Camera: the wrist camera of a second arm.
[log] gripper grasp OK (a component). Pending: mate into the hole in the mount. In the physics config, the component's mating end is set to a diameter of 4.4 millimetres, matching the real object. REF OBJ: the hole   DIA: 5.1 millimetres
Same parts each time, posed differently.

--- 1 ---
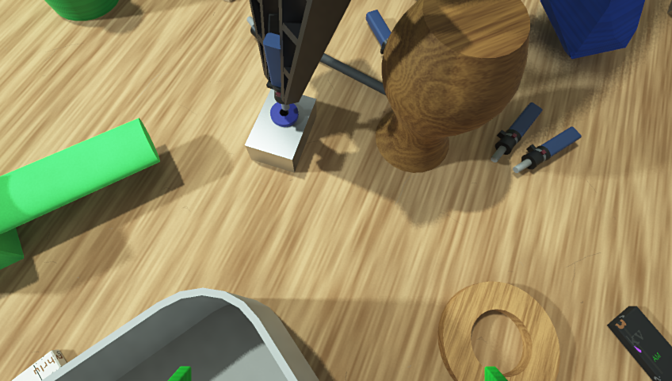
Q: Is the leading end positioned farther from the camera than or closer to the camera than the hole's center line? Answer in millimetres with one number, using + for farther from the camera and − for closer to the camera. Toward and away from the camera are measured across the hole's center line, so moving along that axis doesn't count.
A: +0.5

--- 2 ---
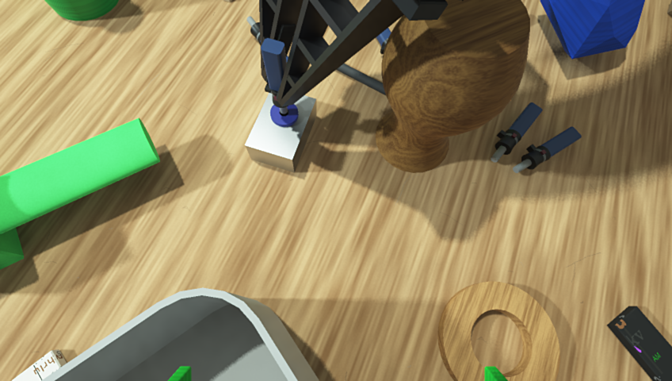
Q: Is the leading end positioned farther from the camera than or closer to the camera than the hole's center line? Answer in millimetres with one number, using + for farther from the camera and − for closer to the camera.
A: 0.0

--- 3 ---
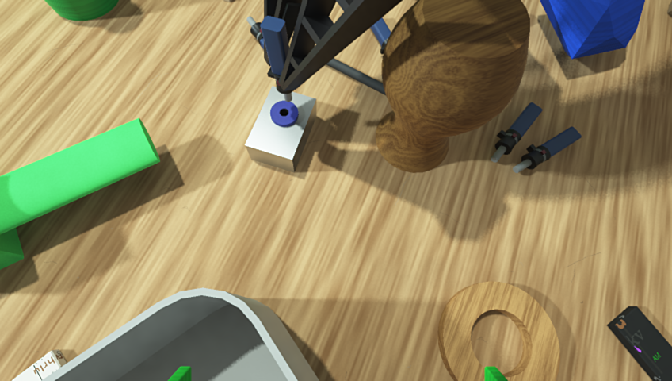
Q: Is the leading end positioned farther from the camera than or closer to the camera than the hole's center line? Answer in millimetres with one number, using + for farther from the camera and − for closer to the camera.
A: +1.5
